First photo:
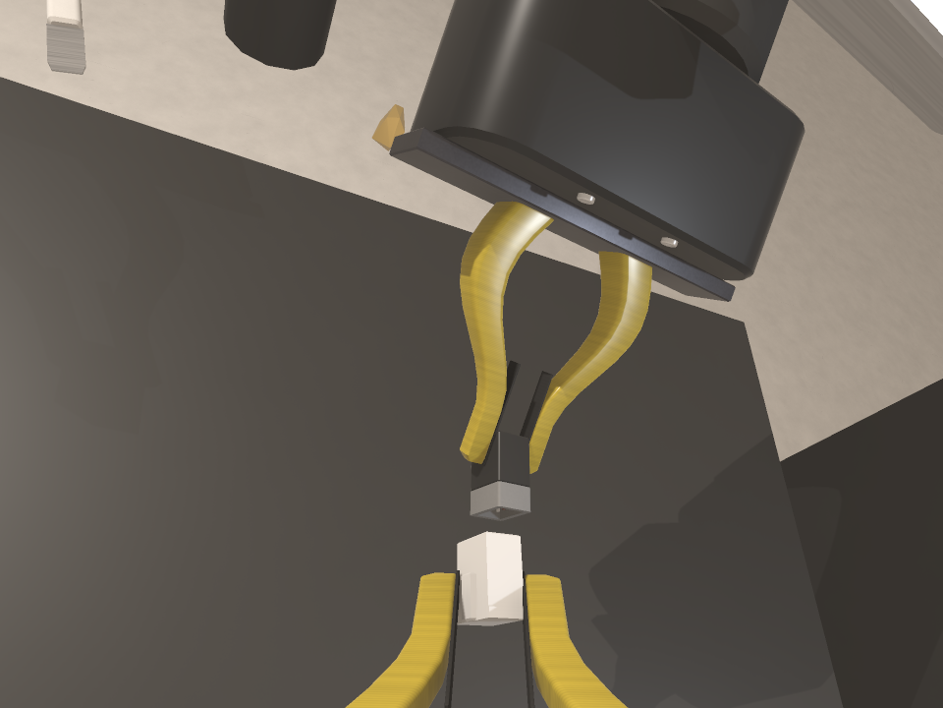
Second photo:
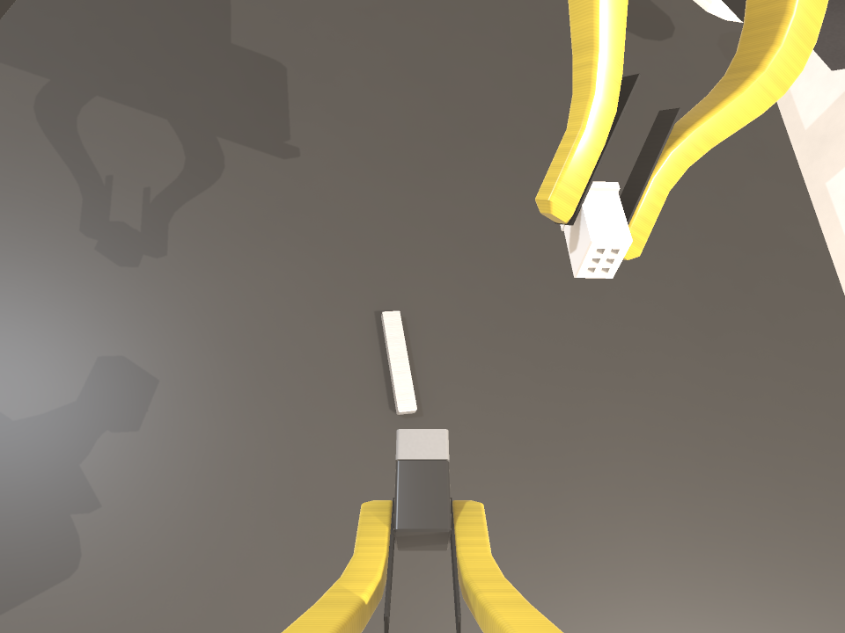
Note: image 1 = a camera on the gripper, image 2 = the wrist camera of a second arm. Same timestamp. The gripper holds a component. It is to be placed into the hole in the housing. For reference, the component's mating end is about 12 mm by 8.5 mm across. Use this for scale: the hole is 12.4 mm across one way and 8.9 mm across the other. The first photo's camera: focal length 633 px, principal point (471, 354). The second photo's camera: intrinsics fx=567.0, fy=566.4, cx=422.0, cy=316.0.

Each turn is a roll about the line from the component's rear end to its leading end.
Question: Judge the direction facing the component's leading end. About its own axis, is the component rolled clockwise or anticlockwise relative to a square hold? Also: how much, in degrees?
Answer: 31.9° anticlockwise
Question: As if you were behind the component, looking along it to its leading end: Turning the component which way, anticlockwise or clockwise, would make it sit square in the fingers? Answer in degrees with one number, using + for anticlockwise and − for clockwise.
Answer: 31.9
